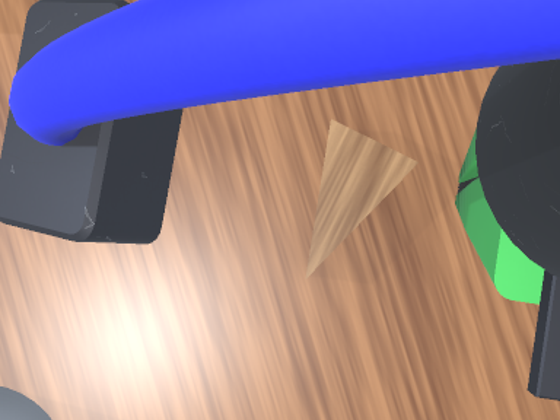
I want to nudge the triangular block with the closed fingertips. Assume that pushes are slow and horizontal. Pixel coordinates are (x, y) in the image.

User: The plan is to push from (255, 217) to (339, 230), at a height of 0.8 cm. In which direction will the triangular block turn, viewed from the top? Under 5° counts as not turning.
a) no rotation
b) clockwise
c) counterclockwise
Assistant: c
